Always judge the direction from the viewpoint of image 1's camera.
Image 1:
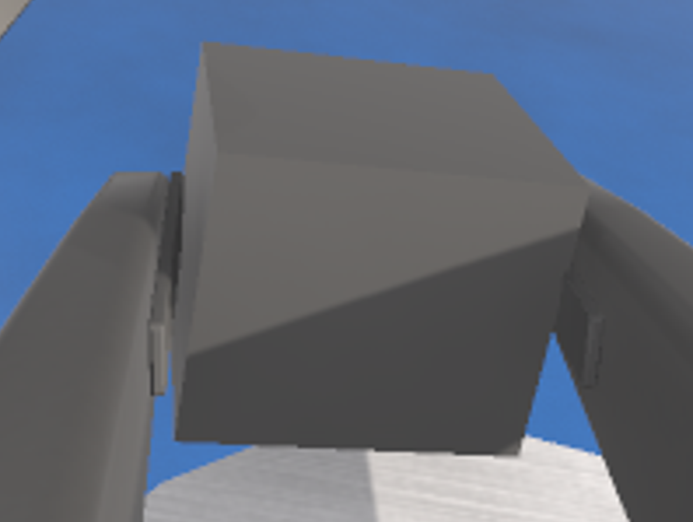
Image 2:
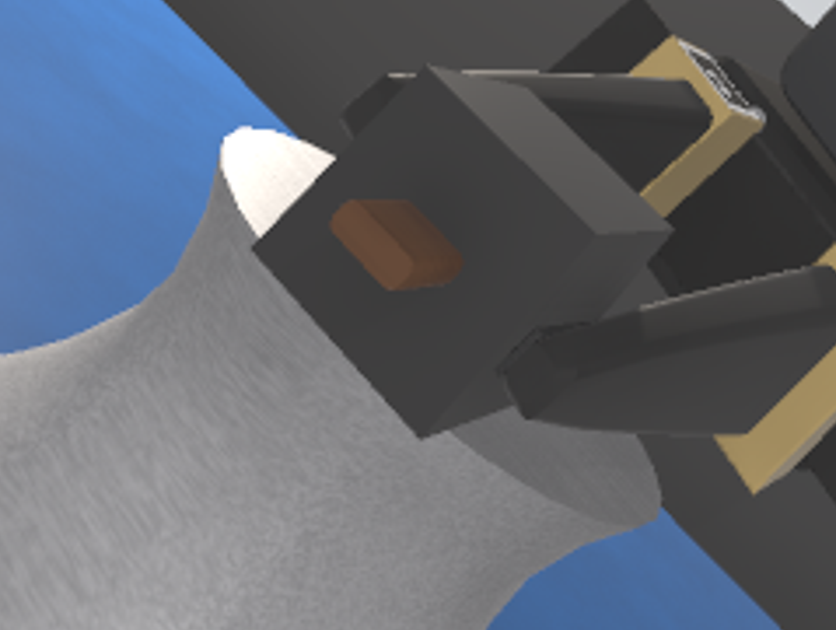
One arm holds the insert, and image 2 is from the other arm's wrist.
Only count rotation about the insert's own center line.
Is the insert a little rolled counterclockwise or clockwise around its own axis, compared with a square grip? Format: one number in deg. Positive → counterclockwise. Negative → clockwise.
-8
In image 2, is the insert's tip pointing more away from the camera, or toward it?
toward
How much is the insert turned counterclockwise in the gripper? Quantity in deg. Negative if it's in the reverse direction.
-8
